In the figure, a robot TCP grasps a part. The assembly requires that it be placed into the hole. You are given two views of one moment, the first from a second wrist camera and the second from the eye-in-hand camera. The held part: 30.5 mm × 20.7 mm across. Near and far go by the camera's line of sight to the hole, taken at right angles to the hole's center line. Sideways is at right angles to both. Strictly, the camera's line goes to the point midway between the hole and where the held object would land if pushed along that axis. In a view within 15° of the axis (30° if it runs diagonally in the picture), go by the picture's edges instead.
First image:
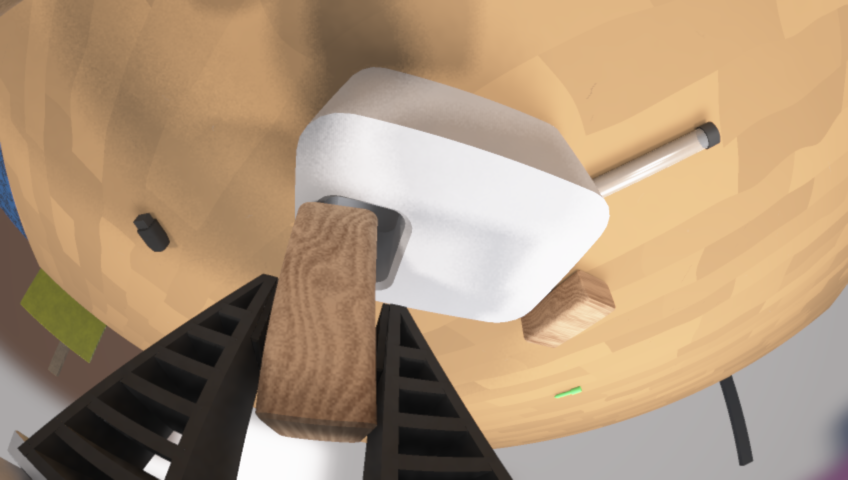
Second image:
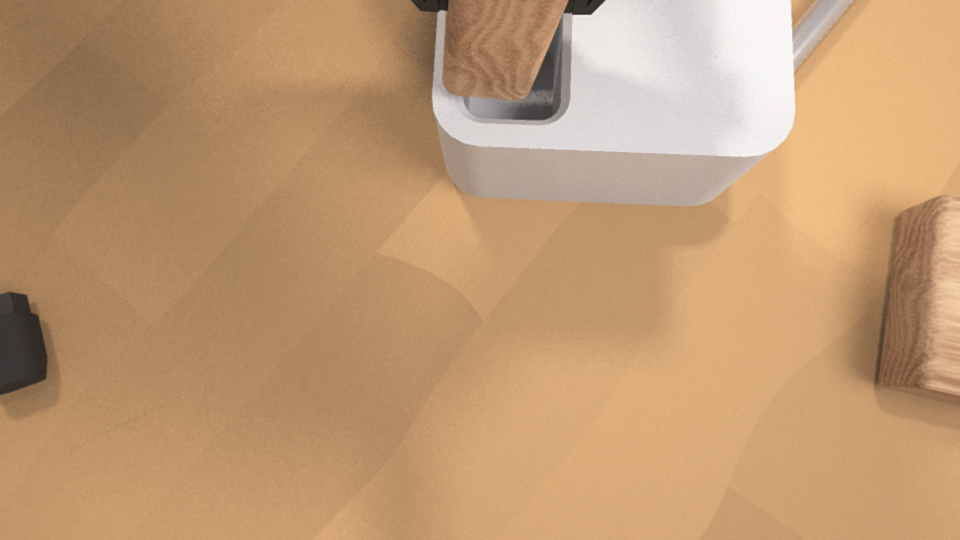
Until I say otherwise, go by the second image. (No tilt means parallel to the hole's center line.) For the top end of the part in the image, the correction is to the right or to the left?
left
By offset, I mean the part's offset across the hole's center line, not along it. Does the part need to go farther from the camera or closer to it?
Closer to the camera, by 2.1 mm.
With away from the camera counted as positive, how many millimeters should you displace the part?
-2.1 mm
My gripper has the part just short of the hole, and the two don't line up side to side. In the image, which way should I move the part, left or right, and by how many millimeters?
Right, 6.2 mm
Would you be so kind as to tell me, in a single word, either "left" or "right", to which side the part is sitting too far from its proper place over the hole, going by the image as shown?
left
